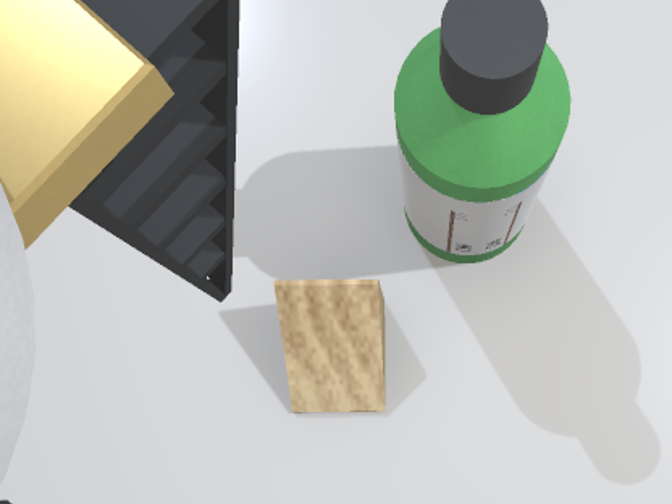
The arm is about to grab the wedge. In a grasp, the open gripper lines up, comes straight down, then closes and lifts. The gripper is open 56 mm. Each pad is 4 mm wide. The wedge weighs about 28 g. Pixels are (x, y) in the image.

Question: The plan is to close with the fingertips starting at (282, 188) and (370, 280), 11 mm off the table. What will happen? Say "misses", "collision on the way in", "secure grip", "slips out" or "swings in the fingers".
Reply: collision on the way in
